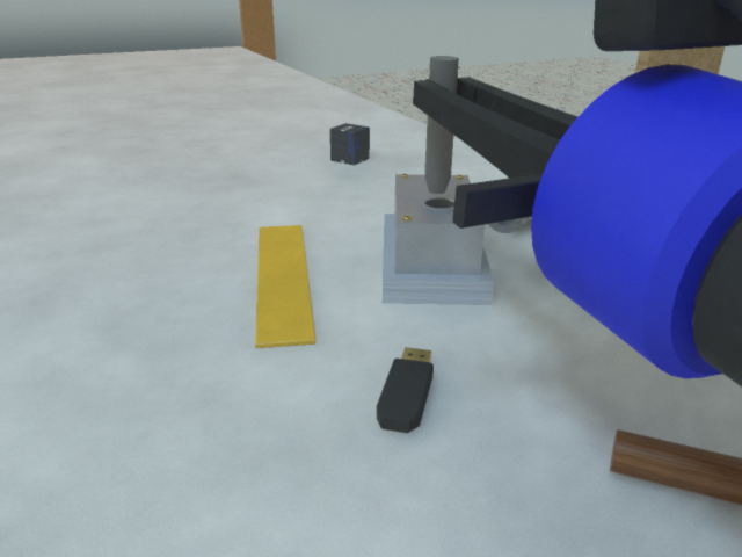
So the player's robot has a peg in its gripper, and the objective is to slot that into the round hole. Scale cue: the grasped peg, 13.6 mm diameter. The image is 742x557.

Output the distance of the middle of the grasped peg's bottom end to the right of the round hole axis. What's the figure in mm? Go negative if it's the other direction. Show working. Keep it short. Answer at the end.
Leading end at (437, 191), round hole at (440, 202)
Gap along the axis ≈ 6.9 mm
Pushed straight in, it lands at (436, 203)
Its miss has a component of 3.7 px left
Scale that way ≈ 1.91 px/mm
Offset = 3.7 / 1.91 = 1.9 mm
Answer: -1.9
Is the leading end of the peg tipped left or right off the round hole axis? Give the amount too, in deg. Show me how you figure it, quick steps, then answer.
Leading end at (437, 191)
50 mm back along its center line: (442, 92)
If it were straight, that would be at (442, 92)
The difference has a component of 0.4 px right
At about 2.08 px/mm, that's 0.4 / 2.08 = 0.2 mm
Its rear end leans asin(0.2 / 50) = 0° that way
Answer: 0°
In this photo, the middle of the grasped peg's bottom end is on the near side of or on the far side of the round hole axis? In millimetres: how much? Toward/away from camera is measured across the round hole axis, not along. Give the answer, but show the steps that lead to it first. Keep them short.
Leading end at (437, 191), round hole at (440, 202)
Gap along the axis ≈ 6.9 mm
Pushed straight in, it lands at (436, 203)
Its miss has a component of 1.0 px to the near side
Scale that way ≈ 0.65 px/mm
Offset = 1.0 / 0.65 = 1.5 mm
Answer: 1.5 mm to the near side
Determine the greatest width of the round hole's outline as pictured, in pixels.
30
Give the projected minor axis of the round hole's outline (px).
10
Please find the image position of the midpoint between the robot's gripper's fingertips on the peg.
(439, 89)
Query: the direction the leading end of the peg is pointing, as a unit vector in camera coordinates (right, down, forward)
[-0.01, 0.89, 0.46]
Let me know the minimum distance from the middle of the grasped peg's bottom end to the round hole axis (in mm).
2.4
